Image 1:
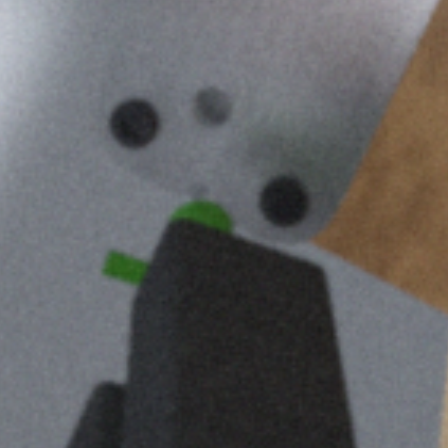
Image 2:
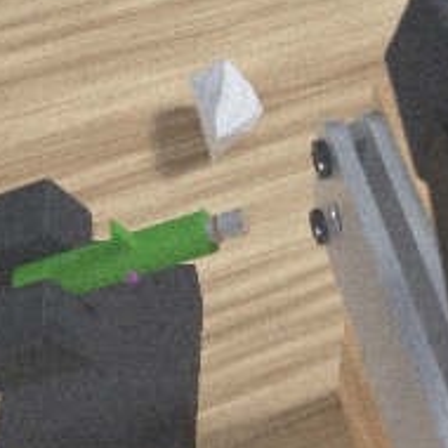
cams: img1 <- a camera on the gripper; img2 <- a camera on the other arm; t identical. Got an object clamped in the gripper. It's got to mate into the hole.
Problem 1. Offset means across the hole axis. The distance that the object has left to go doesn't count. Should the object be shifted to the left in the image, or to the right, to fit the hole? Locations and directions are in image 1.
It should be shifted to the left.

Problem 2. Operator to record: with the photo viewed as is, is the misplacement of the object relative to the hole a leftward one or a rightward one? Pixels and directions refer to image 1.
Rightward

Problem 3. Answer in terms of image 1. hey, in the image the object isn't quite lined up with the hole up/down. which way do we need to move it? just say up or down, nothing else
up

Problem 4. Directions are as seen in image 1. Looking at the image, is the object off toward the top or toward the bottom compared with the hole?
It's off toward the bottom of the image.

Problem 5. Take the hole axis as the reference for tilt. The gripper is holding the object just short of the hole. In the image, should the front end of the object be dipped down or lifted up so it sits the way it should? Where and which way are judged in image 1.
down

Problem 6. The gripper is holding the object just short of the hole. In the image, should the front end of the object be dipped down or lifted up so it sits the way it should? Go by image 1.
down

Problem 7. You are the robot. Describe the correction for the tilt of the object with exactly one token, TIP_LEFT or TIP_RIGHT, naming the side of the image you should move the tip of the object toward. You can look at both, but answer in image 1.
TIP_RIGHT

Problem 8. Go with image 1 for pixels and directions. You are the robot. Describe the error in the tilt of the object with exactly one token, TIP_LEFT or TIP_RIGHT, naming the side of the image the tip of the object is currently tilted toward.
TIP_LEFT
